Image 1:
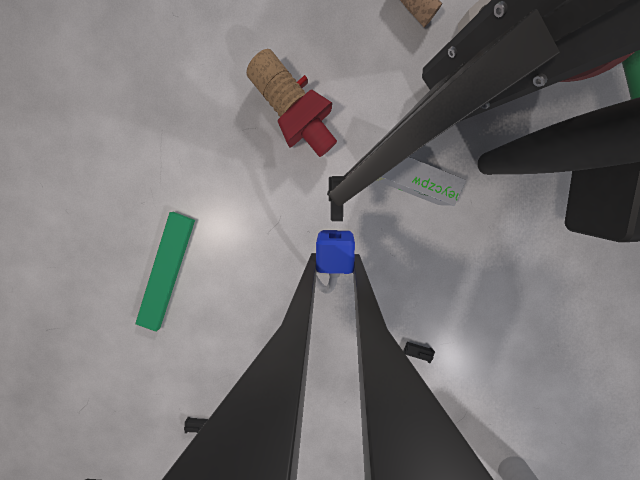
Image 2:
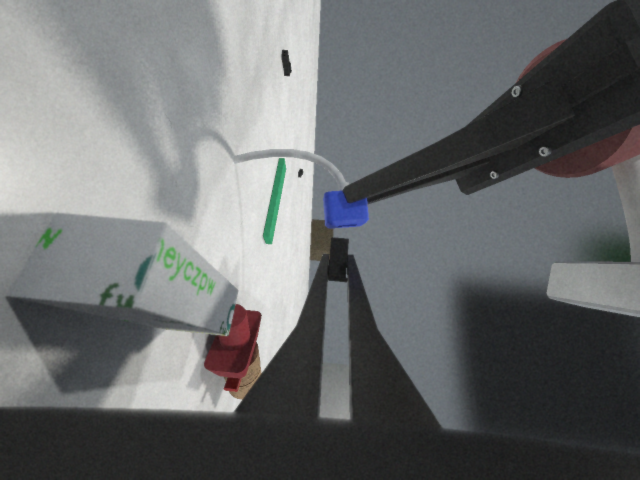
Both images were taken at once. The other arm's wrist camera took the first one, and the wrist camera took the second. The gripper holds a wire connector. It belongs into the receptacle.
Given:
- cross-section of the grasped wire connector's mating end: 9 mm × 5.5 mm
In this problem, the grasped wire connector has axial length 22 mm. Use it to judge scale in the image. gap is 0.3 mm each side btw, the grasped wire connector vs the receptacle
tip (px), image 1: (336, 220)
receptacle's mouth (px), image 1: (335, 235)
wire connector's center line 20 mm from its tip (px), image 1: (337, 180)
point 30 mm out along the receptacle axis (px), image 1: (336, 173)
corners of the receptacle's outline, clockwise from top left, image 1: (329, 232), (341, 232), (341, 238), (328, 238)
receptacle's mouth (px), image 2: (347, 225)
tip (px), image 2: (340, 238)
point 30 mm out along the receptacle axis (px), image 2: (352, 284)
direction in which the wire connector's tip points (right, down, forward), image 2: [0.09, -0.99, 0.08]
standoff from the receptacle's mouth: 6.3 mm
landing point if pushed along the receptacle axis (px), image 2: (339, 226)
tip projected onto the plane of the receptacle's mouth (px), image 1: (336, 232)
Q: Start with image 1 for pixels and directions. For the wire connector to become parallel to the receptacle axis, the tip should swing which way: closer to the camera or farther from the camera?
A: farther
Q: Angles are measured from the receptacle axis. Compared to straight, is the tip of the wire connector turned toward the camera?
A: Yes
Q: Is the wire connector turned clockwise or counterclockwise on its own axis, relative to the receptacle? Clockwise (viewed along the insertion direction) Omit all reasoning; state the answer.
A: counterclockwise
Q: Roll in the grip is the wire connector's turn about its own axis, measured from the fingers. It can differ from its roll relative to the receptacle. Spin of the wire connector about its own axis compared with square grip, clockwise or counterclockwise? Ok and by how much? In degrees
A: 0°
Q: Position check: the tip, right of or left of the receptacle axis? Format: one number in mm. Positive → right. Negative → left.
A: 0.6
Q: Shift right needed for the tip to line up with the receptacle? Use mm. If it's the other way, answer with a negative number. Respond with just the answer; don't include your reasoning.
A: -0.6
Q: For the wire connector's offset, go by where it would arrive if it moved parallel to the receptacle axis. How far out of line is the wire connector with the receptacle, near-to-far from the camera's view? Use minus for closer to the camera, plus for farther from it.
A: +4.5 mm
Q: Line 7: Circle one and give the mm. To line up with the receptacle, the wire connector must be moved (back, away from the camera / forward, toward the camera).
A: Forward, toward the camera, 4.5 mm
